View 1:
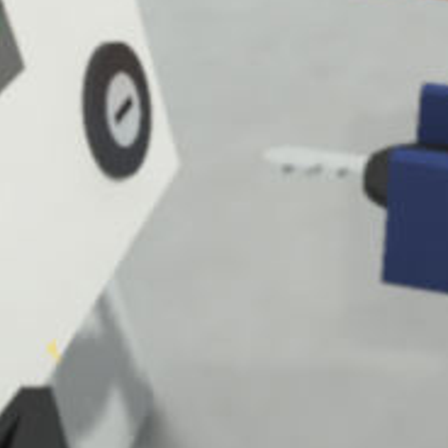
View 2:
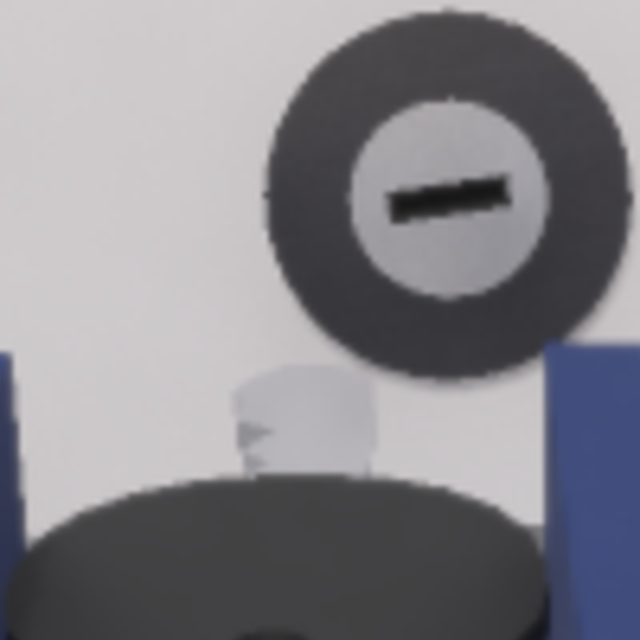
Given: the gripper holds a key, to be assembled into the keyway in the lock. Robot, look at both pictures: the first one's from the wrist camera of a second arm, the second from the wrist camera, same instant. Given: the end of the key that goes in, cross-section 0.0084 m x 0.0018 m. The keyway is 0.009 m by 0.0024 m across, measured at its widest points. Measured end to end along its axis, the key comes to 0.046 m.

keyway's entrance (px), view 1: [123, 109]
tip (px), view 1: [264, 157]
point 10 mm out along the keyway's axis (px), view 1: [170, 108]
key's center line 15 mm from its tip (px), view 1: [343, 167]
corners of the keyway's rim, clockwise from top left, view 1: [130, 93], [133, 104], [116, 126], [113, 115]
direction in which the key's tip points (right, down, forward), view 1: [-0.97, -0.14, 0.18]
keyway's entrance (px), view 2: [448, 199]
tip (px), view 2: [307, 377]
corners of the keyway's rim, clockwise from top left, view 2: [385, 192], [507, 173], [511, 206], [390, 225]
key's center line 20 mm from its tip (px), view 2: [292, 504]
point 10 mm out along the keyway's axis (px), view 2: [448, 217]
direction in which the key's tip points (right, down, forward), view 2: [-0.03, -0.38, 0.93]
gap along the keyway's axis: 0.031 m
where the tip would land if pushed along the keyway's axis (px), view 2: [329, 296]
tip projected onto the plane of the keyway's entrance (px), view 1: [112, 160]
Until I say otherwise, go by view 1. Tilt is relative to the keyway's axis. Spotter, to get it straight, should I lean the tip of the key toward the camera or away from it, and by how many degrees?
Away from the camera, 3°
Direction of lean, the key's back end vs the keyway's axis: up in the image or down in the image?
down
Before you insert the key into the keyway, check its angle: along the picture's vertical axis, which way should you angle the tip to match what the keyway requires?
Down
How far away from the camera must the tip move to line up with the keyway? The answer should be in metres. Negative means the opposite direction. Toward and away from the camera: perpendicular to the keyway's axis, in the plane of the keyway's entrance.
+0.006
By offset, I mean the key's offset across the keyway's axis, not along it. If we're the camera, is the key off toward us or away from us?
toward us
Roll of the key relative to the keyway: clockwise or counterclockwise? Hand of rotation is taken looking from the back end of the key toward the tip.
clockwise
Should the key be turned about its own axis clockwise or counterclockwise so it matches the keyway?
counterclockwise
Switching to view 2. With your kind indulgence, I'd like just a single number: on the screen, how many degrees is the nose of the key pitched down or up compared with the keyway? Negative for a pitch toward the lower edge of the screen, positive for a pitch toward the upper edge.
+9°
